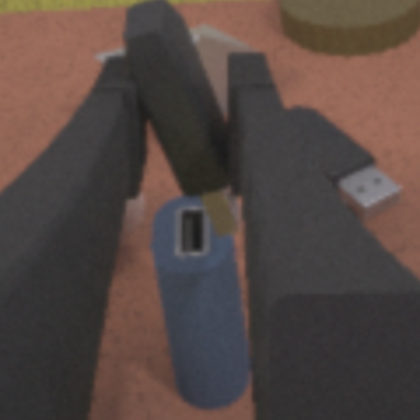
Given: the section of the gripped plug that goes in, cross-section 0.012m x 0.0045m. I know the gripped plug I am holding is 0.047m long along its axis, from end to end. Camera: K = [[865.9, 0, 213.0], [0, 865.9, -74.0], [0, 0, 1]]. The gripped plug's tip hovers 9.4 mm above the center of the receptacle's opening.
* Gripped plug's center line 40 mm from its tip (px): (157, 47)
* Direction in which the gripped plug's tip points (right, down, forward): [0.31, 0.85, 0.42]
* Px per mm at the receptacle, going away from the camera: 3.4
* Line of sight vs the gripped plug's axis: 48 degrees
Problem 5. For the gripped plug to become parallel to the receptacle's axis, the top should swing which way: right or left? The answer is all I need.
Right
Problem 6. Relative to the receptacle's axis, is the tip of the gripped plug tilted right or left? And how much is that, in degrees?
Right, 12 degrees
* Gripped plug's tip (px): (228, 211)
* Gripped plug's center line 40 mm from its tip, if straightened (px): (203, 29)
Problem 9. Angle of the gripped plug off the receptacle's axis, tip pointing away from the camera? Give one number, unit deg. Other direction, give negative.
3
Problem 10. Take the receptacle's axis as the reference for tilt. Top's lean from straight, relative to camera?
3° toward the camera.
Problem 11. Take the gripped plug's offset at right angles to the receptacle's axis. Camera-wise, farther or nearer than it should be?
Nearer
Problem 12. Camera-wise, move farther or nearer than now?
Farther
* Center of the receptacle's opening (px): (192, 230)
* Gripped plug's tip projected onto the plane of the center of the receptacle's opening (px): (233, 250)
